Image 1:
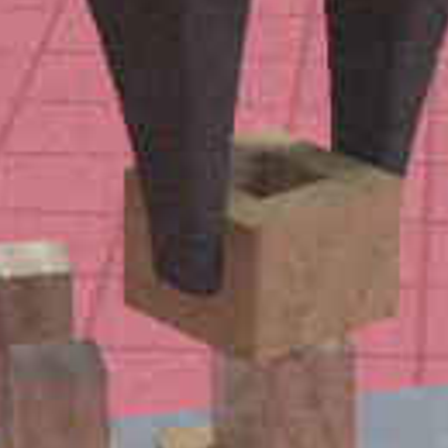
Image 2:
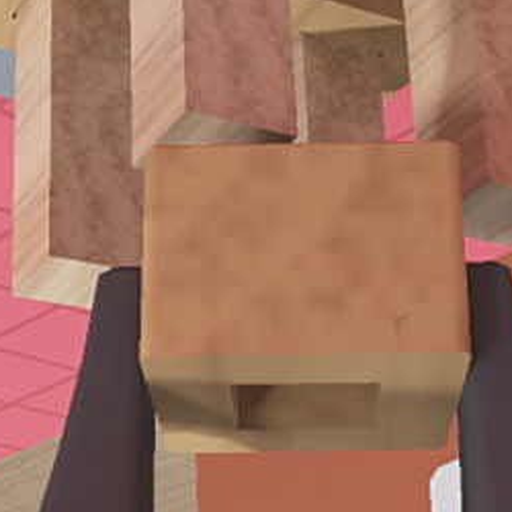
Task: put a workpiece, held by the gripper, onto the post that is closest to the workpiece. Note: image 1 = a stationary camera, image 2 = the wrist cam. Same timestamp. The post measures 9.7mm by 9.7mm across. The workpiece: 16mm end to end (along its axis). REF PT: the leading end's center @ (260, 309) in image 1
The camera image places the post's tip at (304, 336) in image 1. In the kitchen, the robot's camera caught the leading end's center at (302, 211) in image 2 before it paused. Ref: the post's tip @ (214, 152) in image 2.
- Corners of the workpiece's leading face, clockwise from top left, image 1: (118, 304), (267, 255), (401, 314), (252, 368)
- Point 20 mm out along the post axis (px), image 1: (304, 175)
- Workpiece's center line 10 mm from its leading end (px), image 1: (262, 226)
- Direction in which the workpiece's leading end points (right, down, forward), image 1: [-0.04, 0.93, 0.37]
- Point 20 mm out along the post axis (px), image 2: (222, 389)
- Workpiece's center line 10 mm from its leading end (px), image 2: (304, 330)
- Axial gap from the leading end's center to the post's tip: 6 mm
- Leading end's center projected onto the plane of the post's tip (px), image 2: (299, 147)
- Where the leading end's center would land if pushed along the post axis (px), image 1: (260, 354)
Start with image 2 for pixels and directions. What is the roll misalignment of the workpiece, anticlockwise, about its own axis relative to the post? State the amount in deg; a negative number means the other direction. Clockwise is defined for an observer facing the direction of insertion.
+30
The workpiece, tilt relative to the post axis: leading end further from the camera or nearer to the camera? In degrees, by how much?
0°
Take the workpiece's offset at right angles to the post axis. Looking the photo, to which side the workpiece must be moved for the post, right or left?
Left
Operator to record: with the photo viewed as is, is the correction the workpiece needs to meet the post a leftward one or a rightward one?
Leftward
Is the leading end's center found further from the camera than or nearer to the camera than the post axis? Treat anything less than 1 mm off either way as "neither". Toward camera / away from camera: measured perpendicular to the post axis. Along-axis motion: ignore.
neither
